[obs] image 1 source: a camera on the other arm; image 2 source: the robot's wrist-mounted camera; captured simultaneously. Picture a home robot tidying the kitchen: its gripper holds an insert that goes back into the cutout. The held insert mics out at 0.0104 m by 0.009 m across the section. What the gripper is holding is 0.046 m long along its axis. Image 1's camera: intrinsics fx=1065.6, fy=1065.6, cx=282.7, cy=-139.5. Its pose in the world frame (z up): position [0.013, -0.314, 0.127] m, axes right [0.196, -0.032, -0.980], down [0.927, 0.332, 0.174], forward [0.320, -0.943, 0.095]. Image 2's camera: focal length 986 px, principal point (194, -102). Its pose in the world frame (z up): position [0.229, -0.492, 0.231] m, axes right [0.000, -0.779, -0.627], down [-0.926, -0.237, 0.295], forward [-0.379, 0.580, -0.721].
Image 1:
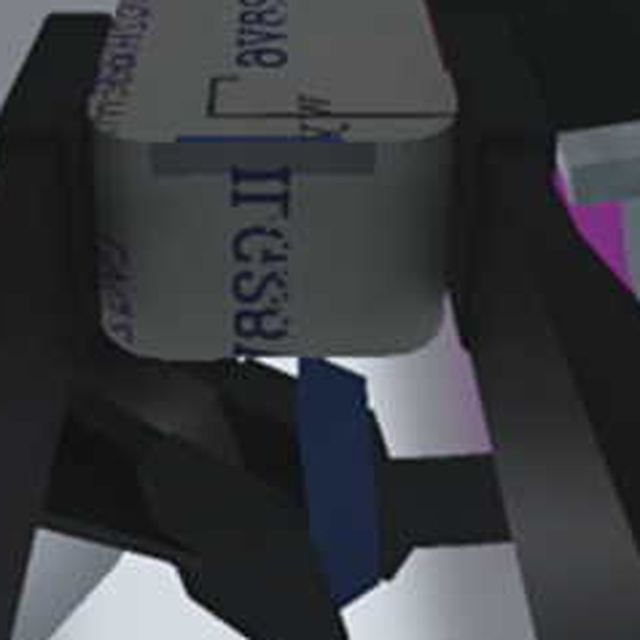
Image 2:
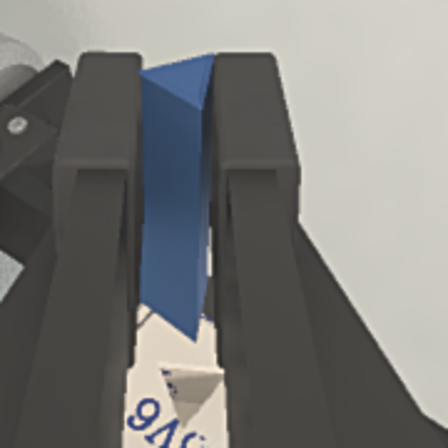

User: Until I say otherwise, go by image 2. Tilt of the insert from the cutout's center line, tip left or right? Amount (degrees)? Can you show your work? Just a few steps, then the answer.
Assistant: Tip at (181, 312)
30 mm back along its center line: (183, 164)
If it were straight, that would be at (151, 165)
The difference has a component of 31.4 px right
At about 7.77 px/mm, that's 31.4 / 7.77 = 4.0 mm
Its tail end leans asin(4.0 / 30) = 8° that way, so its tip points left
Answer: left, 8°
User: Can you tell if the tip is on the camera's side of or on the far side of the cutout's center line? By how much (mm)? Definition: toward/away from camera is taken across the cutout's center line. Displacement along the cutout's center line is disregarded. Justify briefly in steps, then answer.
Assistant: Image 2: tip at (181, 312), cutout at (189, 387)
Image 1: tip at (319, 375), cutout at (325, 254)
Let g be the gap along the axis, d the offset away from image 2's camera, and s the offset to the right in image 2
s ≈ 1.2 mm
In image 2 it looks 9.8 mm out along the axis: 0.55 g + 0.84 d - 0.01 s = 9.8
In image 1 it looks 14.7 mm out along the axis: 0.77 g + 0.48 d - 0.42 s = 14.7
Solving: g = 21.1 mm, d = -2.1 mm
Answer: camera's side, 2.1 mm
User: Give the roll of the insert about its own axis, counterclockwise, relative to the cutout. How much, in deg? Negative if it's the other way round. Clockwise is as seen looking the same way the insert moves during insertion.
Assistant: 32
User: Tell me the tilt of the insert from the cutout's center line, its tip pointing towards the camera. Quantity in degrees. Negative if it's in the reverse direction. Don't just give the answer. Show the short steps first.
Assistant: Tip at (181, 312)
30 mm back along its center line: (183, 164)
If it were straight, that would be at (151, 165)
The difference has a component of 5.5 px towards the camera
At about 5.71 px/mm, that's 5.5 / 5.71 = 1.0 mm
Its tail end leans asin(1.0 / 30) = 2° that way, so its tip points away from the camera
Answer: -2
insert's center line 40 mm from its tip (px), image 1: (338, 565)
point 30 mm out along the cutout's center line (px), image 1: (322, 444)
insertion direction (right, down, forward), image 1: [0.00, -0.94, -0.33]
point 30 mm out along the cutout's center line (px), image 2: (162, 261)
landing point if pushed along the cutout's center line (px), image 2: (199, 397)
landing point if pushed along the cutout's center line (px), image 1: (322, 240)
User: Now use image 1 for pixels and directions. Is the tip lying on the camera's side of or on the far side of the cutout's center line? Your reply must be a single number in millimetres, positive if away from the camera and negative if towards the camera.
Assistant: 2.3
